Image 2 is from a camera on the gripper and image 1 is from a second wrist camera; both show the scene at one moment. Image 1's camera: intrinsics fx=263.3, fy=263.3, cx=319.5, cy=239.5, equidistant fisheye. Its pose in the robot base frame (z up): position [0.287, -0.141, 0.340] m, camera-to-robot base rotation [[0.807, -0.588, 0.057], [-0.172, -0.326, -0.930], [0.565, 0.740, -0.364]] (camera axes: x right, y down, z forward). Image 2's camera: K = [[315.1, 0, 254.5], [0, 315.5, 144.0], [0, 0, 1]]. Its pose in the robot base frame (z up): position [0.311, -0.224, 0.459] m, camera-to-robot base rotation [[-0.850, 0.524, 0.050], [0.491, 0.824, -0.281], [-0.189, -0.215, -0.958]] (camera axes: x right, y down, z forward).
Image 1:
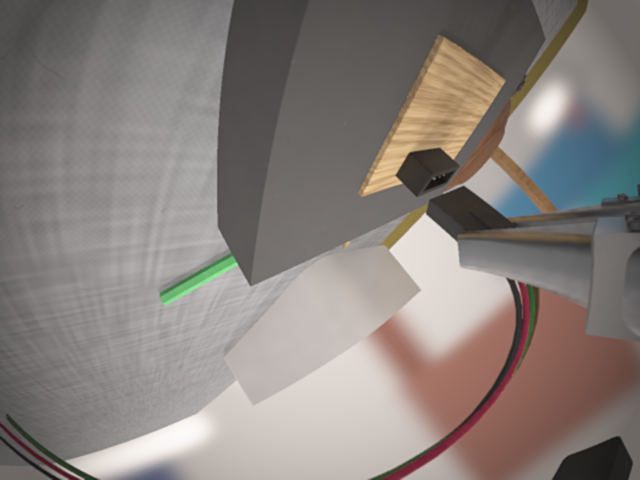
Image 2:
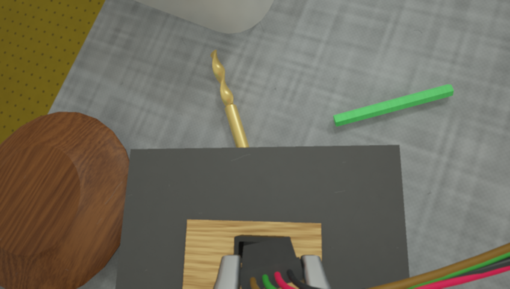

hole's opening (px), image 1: (440, 180)
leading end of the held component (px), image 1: (445, 198)
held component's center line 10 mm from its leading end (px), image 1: (466, 215)
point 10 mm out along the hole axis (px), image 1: (459, 199)
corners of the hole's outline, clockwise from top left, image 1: (432, 177), (455, 170), (446, 182), (422, 192)
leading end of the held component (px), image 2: (268, 248)
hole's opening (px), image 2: (260, 250)
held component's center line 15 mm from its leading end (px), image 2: (269, 263)
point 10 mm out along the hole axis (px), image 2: (256, 253)
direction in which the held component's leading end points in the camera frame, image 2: [0.00, -0.03, 1.00]
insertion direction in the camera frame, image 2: [0.19, 0.21, 0.96]
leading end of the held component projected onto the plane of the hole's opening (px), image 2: (270, 246)
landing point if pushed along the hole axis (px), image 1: (432, 185)

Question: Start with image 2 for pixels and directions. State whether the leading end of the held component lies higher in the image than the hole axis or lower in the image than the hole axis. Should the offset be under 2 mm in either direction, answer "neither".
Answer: neither

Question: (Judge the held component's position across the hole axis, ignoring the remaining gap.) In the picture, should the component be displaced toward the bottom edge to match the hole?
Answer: Yes

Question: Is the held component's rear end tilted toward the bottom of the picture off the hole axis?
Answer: yes

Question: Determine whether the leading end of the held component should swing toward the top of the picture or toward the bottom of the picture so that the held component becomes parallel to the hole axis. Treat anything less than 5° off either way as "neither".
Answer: down

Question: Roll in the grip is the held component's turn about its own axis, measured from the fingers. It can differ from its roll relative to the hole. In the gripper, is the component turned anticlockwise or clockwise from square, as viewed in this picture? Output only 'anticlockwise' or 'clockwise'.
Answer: anticlockwise

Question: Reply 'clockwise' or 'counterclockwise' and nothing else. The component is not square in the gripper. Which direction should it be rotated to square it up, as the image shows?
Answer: clockwise

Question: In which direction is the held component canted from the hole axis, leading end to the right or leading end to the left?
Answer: left

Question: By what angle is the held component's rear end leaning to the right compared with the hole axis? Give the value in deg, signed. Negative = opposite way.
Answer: +11

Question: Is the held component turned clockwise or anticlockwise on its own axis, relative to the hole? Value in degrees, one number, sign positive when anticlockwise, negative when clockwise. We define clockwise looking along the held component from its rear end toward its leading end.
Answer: +12

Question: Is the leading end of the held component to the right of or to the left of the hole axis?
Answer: right

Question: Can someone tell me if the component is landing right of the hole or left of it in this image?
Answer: It's landing right of it.

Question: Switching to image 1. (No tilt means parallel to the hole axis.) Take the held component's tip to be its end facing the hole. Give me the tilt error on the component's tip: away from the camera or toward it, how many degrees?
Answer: Away from the camera, 16°
